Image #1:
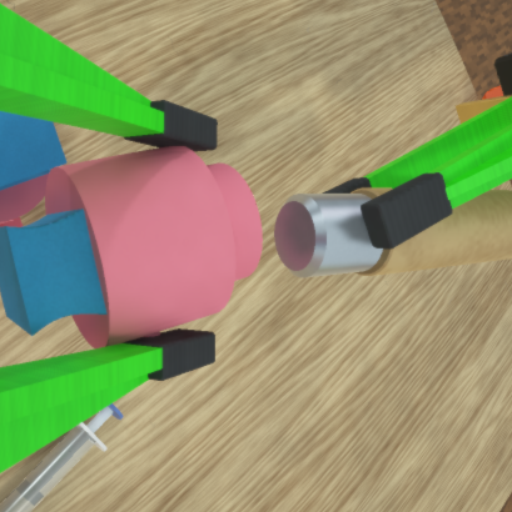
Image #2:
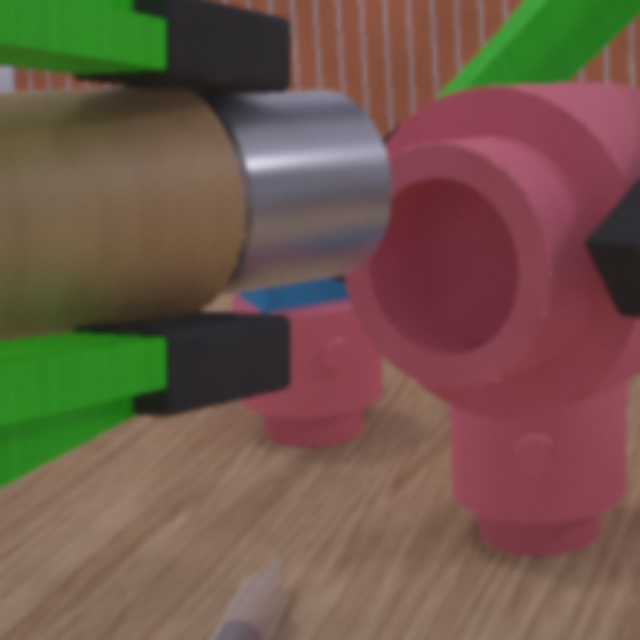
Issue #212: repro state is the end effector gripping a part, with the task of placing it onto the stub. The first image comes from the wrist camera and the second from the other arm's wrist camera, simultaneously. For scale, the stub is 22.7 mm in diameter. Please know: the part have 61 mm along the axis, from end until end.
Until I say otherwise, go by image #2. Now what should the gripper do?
Swing the part's tail end 10 degrees to the near side, pivoting on its leading end. Move the part 12.3 mm toward the top of the picture and 3.0 mm to the far side. Then push it straight on.
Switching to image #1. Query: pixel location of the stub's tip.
(294, 236)
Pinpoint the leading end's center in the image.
(229, 220)
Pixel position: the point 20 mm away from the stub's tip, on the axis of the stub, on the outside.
(228, 239)
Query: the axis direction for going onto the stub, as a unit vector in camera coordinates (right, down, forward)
[0.85, -0.06, 0.52]
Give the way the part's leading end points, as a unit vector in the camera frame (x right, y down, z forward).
[0.84, -0.23, 0.50]
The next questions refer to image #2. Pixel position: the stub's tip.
(337, 182)
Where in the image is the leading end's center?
(441, 267)
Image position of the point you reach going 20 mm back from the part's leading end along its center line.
(519, 248)
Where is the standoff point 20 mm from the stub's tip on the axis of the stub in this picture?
(449, 170)
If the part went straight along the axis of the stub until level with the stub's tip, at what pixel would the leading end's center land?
(368, 279)
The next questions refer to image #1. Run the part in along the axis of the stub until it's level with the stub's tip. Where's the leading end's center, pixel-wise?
(268, 219)
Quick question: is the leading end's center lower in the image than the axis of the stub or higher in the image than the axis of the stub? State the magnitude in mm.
4.9 mm higher
